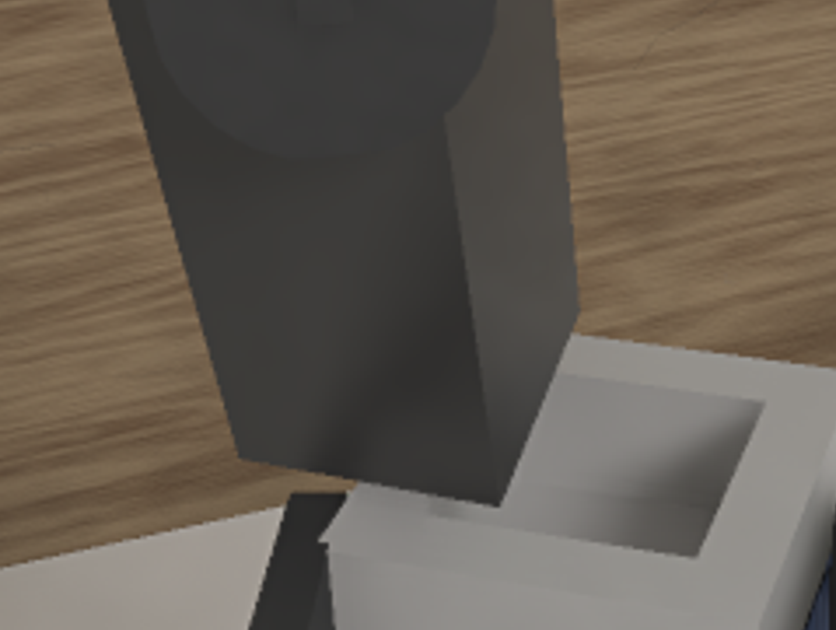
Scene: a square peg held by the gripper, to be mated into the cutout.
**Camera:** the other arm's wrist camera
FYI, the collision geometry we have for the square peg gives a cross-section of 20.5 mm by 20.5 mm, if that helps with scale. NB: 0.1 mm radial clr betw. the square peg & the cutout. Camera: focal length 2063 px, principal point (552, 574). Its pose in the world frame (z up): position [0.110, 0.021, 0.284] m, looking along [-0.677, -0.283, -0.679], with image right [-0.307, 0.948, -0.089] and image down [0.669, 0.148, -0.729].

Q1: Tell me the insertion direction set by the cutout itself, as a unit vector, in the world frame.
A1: [0.10, -0.01, -0.99]
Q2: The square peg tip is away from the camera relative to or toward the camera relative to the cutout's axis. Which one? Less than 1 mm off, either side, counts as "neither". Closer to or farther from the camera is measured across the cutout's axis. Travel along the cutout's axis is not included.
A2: away
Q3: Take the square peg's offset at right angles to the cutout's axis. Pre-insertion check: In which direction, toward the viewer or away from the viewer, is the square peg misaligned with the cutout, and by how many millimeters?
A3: Away from the viewer, 6.2 mm
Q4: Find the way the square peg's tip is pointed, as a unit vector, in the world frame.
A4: [-0.14, -0.06, -0.99]
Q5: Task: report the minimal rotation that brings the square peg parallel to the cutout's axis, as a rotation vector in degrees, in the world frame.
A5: [3, -14, 0]
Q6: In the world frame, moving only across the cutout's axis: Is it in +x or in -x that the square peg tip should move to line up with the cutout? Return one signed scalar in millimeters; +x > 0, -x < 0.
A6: 0.8
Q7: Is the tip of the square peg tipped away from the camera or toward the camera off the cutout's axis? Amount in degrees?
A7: away, 13.8°
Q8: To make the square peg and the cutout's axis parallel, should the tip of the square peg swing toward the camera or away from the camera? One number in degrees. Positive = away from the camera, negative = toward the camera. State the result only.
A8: -13.8
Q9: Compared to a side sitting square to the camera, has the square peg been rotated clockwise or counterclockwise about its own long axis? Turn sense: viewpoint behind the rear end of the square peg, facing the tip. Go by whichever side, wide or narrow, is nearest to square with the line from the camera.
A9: clockwise
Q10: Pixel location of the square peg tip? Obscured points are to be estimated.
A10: (415, 392)
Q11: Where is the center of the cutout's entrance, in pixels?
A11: (598, 456)
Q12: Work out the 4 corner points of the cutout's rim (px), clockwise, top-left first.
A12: (513, 366), (766, 401), (696, 558), (420, 514)
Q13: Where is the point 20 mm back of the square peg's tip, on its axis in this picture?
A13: (379, 192)
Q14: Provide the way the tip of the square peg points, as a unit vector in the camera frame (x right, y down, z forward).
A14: [0.07, 0.62, 0.78]
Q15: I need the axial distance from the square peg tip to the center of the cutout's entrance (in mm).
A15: 2.8 mm
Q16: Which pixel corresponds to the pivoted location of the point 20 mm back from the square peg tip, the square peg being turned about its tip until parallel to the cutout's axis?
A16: (390, 153)
